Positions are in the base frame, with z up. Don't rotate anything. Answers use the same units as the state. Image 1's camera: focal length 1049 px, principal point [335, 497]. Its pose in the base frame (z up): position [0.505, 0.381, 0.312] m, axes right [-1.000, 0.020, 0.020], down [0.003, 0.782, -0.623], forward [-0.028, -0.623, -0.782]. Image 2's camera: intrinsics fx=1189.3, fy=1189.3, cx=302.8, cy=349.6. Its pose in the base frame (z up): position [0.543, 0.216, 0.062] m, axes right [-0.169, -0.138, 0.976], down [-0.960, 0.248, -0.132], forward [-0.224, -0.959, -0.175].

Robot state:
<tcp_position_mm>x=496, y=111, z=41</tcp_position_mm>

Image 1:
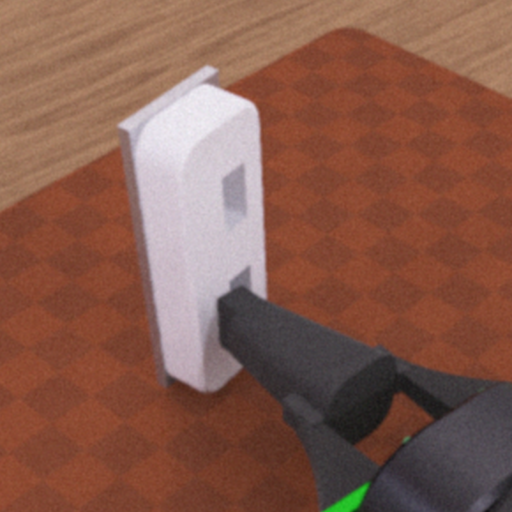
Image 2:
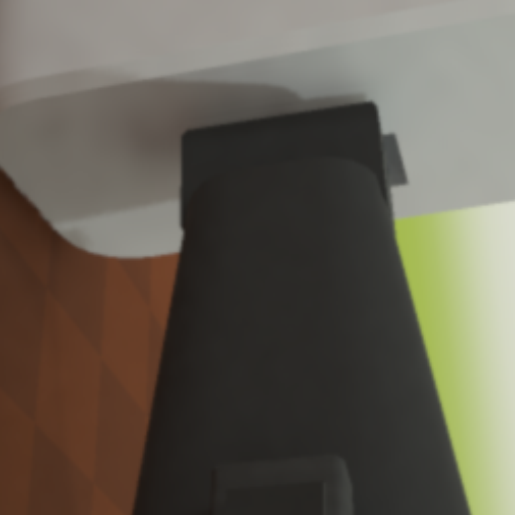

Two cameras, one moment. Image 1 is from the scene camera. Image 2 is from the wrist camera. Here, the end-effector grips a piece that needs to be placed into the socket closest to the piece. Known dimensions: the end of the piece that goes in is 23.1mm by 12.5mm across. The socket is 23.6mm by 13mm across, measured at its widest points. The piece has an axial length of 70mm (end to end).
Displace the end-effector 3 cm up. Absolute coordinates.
x=496, y=111, z=71
